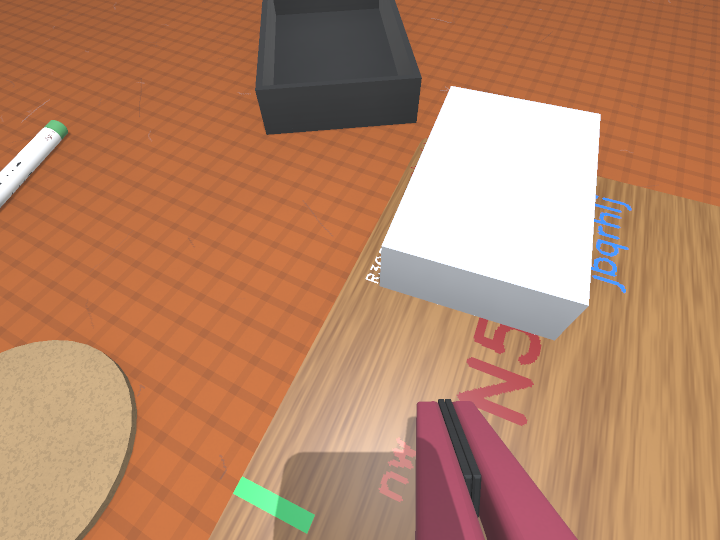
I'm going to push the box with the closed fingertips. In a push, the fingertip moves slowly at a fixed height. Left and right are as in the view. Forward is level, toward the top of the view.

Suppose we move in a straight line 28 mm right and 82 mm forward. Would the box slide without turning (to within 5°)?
Yes

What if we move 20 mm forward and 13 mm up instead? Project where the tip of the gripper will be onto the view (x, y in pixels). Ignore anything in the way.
(443, 342)
